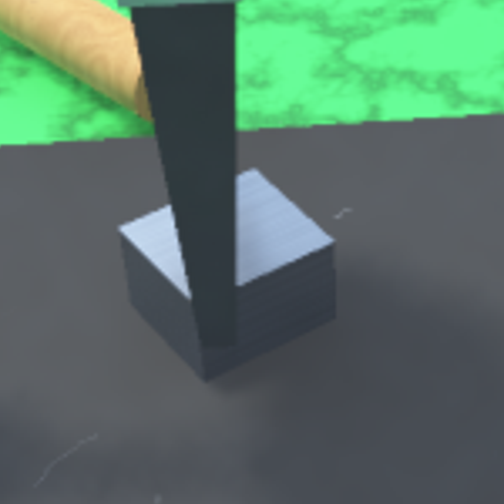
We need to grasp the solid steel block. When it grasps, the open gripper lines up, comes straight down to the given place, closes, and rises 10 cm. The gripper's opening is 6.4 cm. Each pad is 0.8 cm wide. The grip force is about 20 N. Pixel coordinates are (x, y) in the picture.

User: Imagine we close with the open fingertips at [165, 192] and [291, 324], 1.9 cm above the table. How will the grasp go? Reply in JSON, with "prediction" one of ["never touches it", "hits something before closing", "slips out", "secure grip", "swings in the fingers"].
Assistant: {"prediction": "secure grip"}
